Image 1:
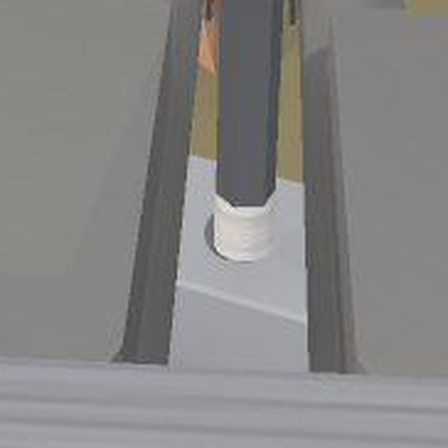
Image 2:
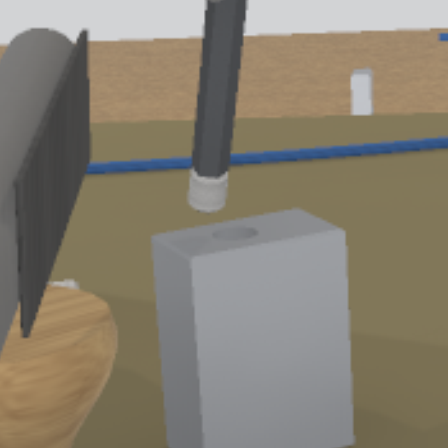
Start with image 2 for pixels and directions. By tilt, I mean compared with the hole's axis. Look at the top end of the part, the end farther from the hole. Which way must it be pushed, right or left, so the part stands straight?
Left
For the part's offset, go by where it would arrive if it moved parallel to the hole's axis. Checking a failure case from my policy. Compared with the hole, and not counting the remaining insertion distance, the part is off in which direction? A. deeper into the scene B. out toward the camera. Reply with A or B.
A
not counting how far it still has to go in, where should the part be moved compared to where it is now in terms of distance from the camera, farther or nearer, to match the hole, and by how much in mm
nearer, 3.6 mm
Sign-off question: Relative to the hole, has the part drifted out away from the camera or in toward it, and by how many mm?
Out away from the camera, 3.6 mm
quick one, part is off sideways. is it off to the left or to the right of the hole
to the left
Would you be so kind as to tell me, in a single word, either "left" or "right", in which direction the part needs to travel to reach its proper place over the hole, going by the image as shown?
right
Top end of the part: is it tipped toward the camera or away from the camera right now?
toward
